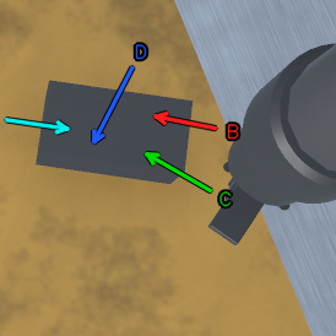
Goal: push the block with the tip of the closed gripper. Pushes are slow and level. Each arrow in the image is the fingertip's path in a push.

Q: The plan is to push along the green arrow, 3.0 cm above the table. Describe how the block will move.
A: It slides along with almost no turn.
